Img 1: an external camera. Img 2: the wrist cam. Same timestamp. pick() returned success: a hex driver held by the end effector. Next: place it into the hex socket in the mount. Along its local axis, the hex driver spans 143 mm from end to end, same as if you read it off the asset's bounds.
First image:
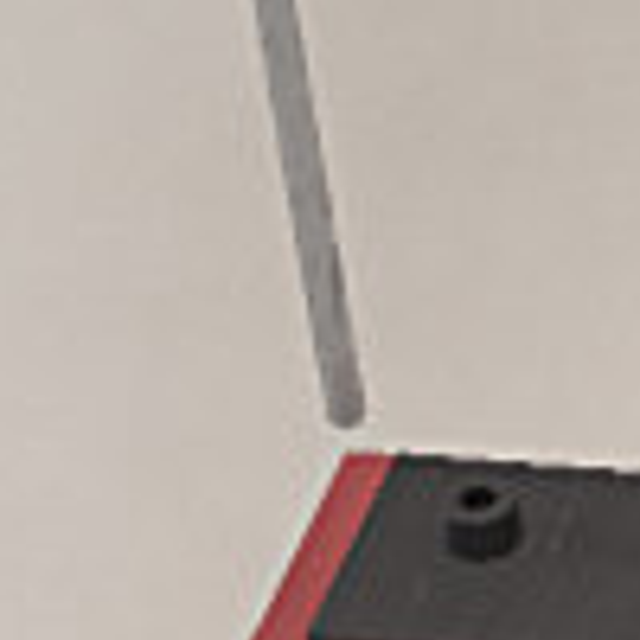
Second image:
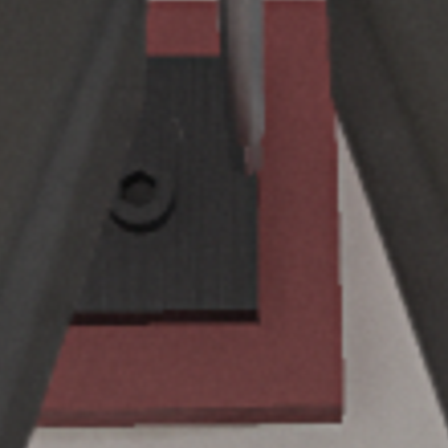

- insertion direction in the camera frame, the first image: [0.14, 0.86, 0.49]
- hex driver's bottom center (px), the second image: (245, 159)
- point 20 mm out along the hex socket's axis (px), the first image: (445, 296)
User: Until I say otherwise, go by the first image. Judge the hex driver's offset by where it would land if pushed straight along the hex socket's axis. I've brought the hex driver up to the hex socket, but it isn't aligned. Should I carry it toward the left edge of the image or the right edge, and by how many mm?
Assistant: The right edge, 9.3 mm
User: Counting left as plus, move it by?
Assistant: -9.3 mm
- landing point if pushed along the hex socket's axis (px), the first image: (360, 493)
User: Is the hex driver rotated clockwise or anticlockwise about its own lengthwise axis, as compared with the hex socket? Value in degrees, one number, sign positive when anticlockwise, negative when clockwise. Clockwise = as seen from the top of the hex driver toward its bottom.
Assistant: 0.0
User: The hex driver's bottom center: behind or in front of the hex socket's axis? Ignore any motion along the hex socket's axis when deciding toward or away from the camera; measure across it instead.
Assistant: behind
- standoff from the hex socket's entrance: 7.5 mm
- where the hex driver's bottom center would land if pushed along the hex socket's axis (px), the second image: (246, 181)
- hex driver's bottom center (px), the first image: (347, 418)
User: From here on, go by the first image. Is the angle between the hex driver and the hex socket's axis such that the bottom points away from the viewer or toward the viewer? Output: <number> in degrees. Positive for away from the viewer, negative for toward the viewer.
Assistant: -0.1
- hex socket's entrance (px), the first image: (478, 498)
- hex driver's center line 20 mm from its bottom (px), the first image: (311, 215)
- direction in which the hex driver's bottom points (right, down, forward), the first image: [0.14, 0.86, 0.49]
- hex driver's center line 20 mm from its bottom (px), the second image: (243, 93)
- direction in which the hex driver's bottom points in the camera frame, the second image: [0.00, 0.39, 0.92]
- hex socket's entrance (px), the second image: (138, 189)
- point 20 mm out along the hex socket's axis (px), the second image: (125, 127)
